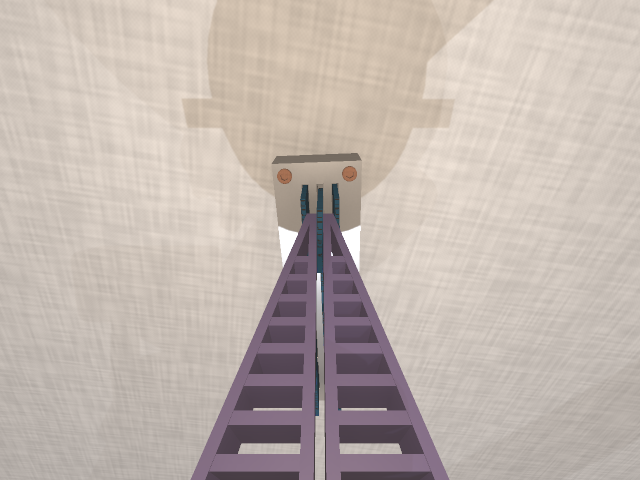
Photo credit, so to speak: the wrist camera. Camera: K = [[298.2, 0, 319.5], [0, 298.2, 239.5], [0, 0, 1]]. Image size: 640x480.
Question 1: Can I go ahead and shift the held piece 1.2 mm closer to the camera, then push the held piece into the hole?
No. That move goes the wrong way. Swing the held piece's back end 4° farther from the camera, pivoting on its leading end. Turn it 2° counterclockwise, as seen from its back end. Shift the held piece 1.2 mm farther from the camera. Then slide it straight in.

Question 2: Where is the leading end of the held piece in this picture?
(320, 214)

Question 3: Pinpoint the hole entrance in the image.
(320, 209)

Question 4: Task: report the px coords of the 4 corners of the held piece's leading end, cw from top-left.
(318, 188), (323, 188), (322, 239), (318, 239)

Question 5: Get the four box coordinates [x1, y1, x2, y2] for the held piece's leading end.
[318, 188, 323, 239]

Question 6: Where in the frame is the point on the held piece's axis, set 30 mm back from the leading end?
(319, 240)

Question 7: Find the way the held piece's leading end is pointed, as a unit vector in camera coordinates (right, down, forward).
[0.01, -0.38, 0.92]

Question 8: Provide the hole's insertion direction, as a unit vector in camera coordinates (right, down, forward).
[0.00, -0.45, 0.89]

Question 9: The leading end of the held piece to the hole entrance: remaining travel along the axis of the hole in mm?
9.5 mm

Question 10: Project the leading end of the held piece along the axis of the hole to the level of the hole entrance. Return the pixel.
(320, 207)
